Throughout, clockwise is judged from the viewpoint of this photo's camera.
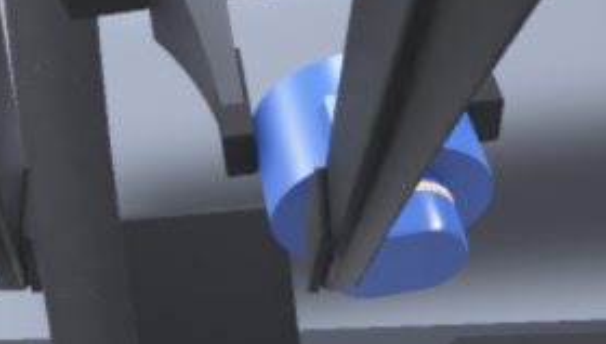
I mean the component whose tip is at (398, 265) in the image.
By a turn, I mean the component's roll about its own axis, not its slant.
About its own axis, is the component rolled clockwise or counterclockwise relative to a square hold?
counterclockwise
